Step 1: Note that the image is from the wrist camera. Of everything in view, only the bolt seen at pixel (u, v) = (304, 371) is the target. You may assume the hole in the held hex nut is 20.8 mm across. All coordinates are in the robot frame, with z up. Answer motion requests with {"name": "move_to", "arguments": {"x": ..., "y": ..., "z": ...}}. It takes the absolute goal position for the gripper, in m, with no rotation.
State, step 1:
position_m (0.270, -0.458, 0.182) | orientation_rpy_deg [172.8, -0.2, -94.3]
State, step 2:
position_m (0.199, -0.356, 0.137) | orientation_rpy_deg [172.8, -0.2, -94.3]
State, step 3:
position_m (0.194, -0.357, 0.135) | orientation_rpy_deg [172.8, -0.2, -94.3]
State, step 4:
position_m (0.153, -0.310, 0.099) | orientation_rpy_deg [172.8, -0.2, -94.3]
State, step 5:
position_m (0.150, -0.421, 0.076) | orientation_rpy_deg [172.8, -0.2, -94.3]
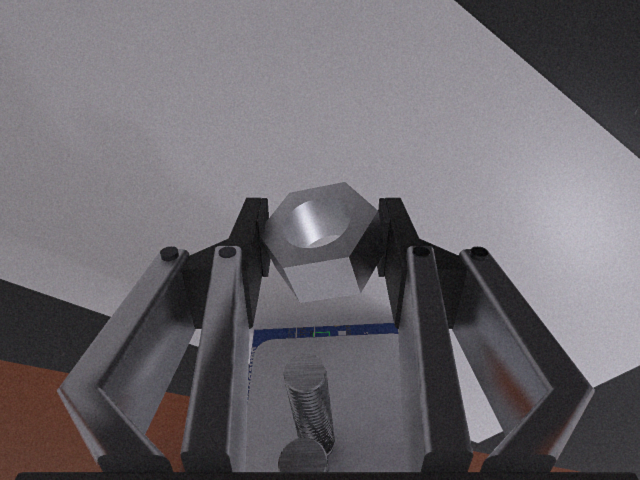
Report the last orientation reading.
[172.8, -0.2, -94.3]
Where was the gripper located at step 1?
(0.270, -0.458, 0.182)
